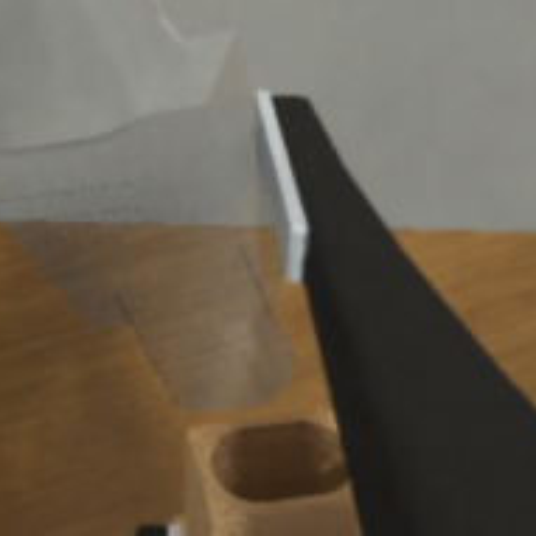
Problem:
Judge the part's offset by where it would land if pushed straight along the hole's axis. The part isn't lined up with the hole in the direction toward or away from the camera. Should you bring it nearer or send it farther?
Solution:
Nearer
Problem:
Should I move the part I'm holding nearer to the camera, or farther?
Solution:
I should move it nearer.
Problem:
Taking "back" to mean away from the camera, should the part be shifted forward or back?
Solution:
forward
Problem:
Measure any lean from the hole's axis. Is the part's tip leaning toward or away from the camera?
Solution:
It's leaning away from the camera.
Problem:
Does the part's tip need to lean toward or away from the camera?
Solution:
It needs to lean toward the camera.
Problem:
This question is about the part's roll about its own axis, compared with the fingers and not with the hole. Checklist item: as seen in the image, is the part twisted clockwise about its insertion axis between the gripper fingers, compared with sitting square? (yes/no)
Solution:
Yes
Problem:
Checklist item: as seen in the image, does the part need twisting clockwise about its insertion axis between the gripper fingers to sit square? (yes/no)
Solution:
No
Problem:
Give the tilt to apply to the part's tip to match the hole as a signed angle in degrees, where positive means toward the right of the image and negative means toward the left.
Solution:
-23.5°
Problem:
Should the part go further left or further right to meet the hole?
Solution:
right
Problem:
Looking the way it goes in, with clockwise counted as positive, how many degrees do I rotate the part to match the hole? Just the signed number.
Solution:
-30.2
